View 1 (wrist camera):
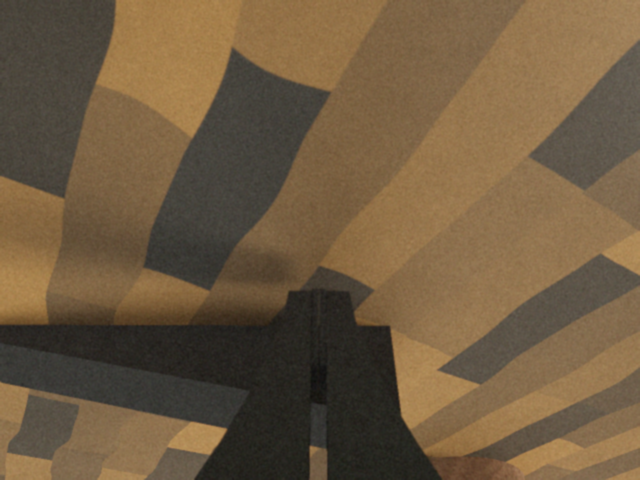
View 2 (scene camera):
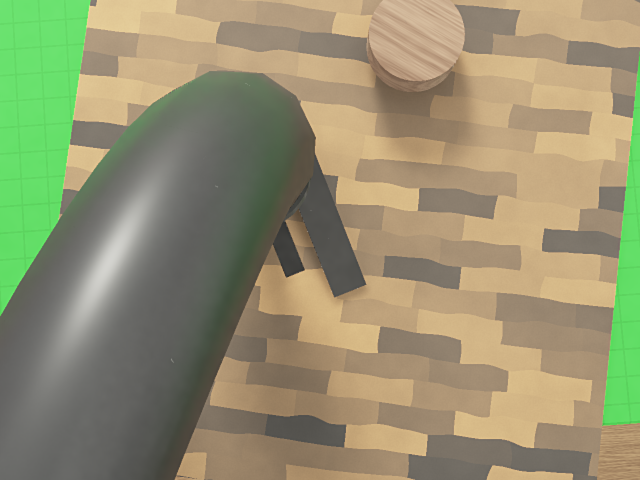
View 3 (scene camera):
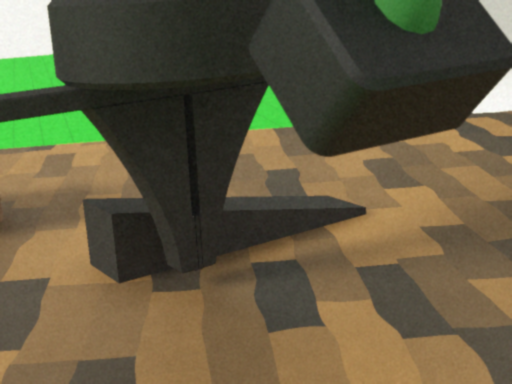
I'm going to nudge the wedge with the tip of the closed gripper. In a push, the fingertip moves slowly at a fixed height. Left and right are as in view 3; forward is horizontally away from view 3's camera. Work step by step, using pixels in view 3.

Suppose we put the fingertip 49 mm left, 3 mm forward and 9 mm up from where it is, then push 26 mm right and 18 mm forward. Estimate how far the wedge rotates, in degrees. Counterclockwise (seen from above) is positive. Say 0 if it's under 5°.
Center of mass: (203, 225)
Path: (39, 245) to (128, 224)
The line of the push goes through the center of mass.
That leaves almost no lever to turn it.
Answer: 0
